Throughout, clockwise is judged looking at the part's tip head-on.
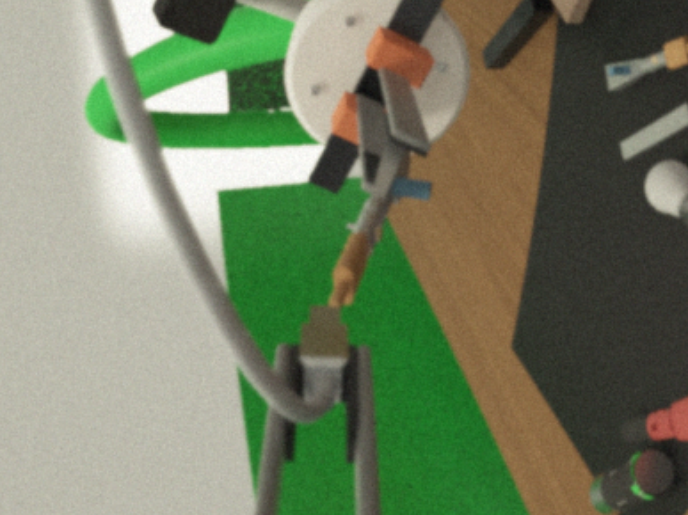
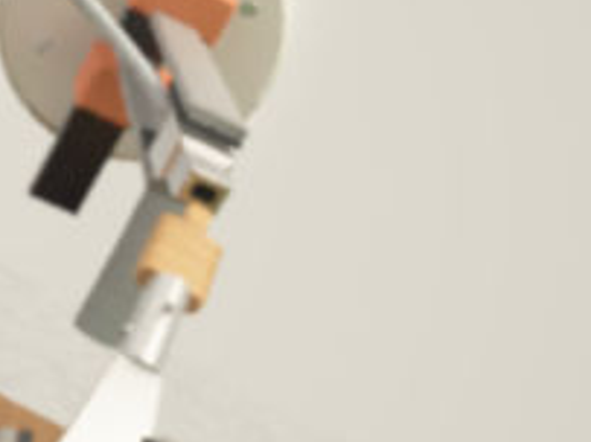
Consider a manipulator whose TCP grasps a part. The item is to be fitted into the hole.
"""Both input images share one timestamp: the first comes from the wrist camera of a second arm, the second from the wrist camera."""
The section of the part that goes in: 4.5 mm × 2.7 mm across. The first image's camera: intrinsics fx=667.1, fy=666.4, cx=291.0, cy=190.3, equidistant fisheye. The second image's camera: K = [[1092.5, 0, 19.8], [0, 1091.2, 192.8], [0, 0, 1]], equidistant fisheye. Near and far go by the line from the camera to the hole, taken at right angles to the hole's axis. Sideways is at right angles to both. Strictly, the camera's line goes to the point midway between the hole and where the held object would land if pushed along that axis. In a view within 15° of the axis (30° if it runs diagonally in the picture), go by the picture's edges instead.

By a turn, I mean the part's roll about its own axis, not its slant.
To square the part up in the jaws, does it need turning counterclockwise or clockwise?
clockwise
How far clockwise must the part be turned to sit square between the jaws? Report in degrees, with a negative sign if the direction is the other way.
25.3
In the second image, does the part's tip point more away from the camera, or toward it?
away
